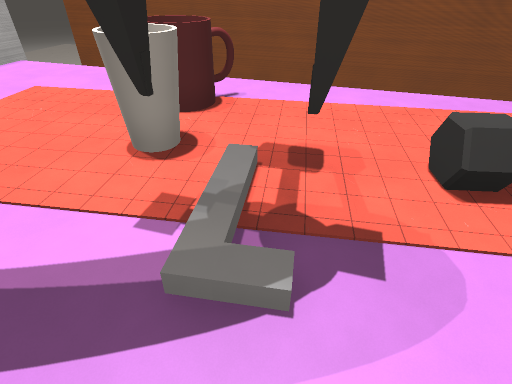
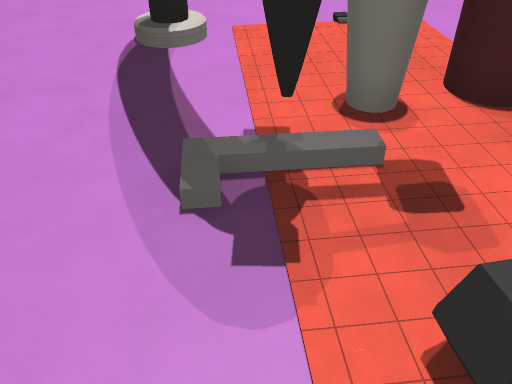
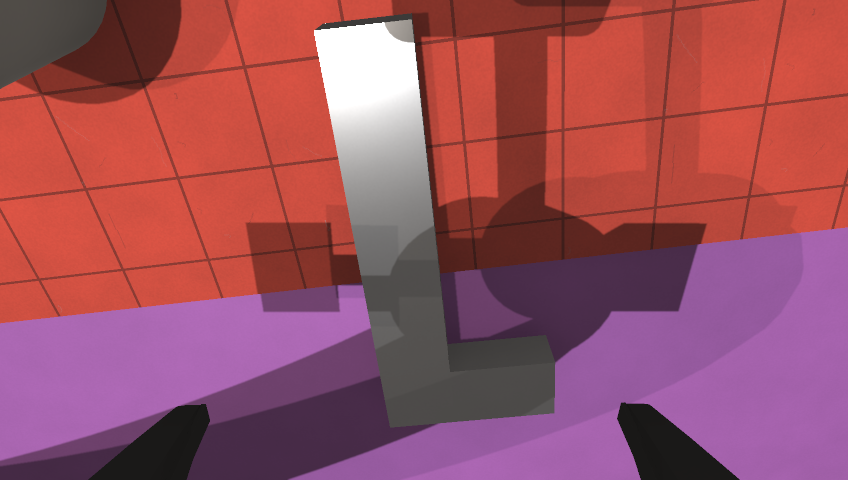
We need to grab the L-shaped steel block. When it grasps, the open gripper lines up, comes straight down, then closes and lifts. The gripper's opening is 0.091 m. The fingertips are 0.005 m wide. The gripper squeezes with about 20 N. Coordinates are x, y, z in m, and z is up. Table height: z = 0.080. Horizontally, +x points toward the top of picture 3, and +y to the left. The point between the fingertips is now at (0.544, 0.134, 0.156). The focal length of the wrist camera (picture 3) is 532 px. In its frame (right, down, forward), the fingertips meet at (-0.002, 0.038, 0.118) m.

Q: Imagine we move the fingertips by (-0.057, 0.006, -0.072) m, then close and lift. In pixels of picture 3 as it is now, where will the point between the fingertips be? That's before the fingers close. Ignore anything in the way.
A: (401, 377)

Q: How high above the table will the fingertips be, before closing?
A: 0.005 m

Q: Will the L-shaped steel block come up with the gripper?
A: No

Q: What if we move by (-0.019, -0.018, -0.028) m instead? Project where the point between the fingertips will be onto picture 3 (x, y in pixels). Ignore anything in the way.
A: (479, 383)
